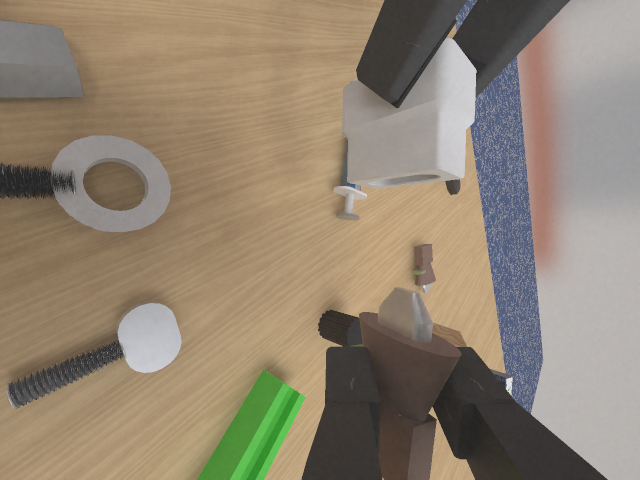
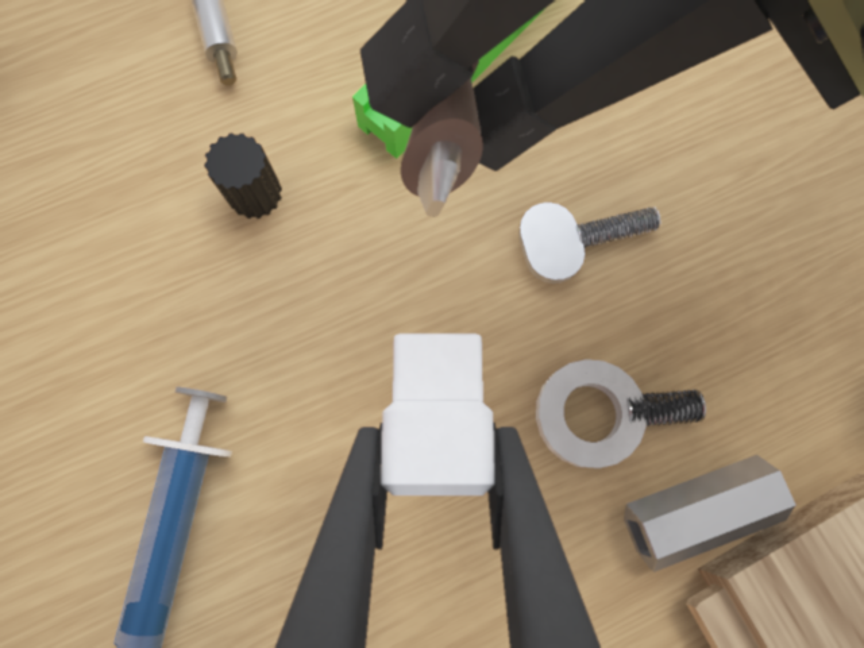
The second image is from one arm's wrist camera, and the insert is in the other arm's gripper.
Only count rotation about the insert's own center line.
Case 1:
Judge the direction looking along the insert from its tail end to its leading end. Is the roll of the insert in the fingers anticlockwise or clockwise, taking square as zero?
clockwise
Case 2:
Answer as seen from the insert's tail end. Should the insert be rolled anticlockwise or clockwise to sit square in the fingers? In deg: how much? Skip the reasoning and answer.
31° anticlockwise
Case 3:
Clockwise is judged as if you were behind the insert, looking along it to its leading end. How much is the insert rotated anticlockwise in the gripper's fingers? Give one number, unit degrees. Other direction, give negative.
-31
